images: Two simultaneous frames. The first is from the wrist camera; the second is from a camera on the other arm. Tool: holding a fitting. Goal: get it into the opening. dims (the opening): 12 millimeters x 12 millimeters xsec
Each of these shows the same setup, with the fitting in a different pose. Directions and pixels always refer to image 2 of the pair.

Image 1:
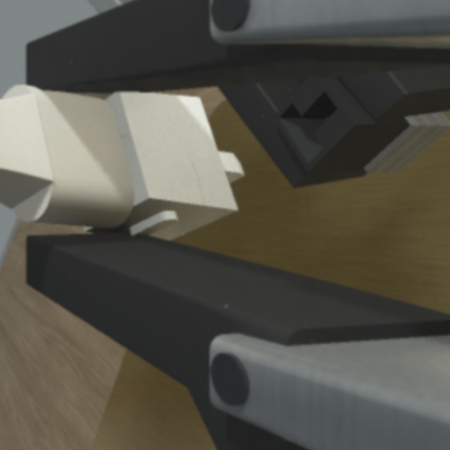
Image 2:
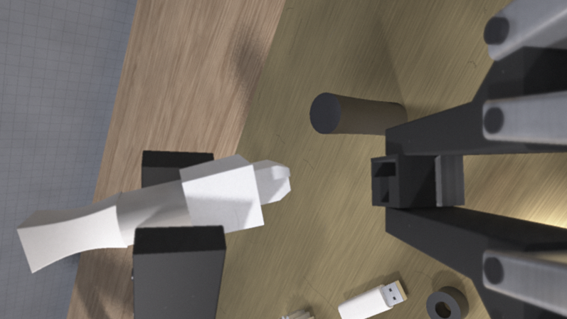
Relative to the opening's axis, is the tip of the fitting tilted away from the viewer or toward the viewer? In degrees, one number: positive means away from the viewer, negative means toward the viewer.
-3.0
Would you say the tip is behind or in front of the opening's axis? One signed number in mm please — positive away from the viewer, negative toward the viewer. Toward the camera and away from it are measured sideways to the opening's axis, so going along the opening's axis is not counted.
13
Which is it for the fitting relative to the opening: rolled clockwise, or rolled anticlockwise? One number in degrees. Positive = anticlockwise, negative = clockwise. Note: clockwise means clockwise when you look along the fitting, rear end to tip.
-13.0

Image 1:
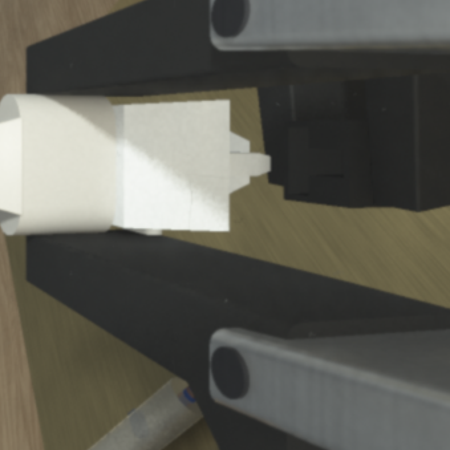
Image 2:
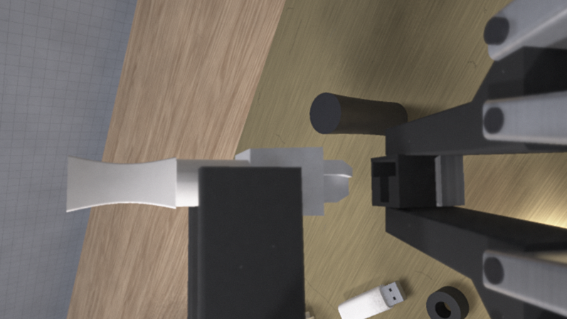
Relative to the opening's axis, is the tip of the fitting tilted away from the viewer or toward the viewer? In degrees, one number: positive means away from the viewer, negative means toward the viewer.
0.0
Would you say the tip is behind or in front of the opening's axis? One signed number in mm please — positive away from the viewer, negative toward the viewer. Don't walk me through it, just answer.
0
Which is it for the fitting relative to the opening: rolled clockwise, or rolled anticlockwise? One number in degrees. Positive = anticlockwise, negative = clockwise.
0.0

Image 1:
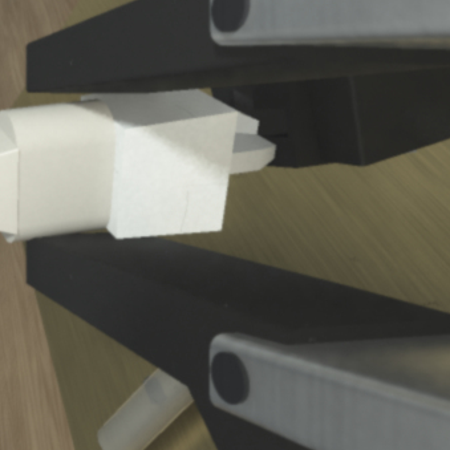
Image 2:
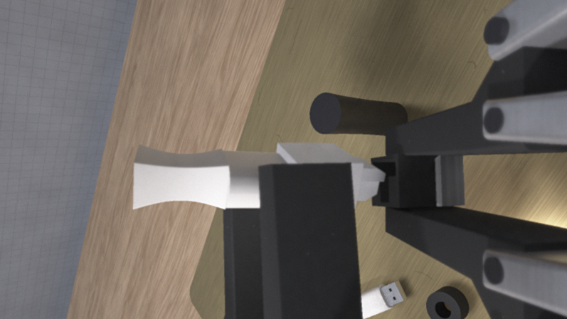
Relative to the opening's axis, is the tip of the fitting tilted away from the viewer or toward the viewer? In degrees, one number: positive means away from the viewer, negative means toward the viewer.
-0.5
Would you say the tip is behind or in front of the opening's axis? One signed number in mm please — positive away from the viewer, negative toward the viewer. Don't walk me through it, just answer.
3
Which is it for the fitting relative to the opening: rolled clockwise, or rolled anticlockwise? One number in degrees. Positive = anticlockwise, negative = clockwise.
-21.5

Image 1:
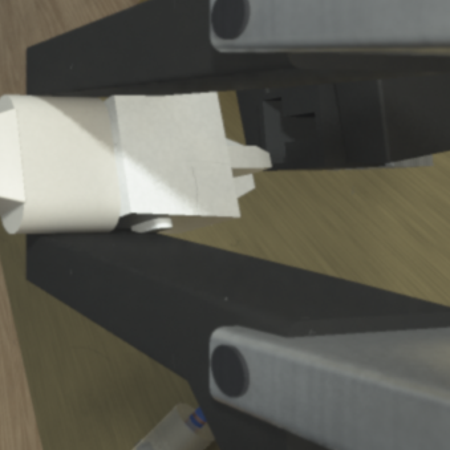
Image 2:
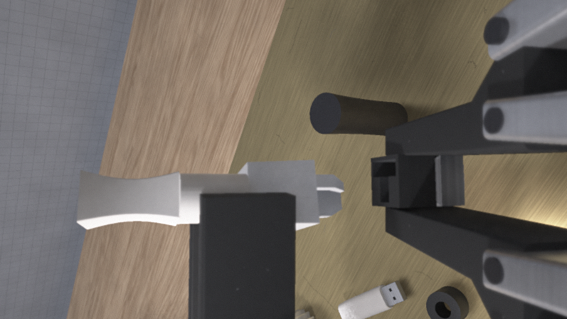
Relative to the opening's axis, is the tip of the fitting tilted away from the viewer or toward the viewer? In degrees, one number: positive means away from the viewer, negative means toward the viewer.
0.9
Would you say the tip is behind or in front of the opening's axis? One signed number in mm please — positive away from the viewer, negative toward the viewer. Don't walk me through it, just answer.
7
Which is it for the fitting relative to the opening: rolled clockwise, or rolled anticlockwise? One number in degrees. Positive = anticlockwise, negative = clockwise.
11.1
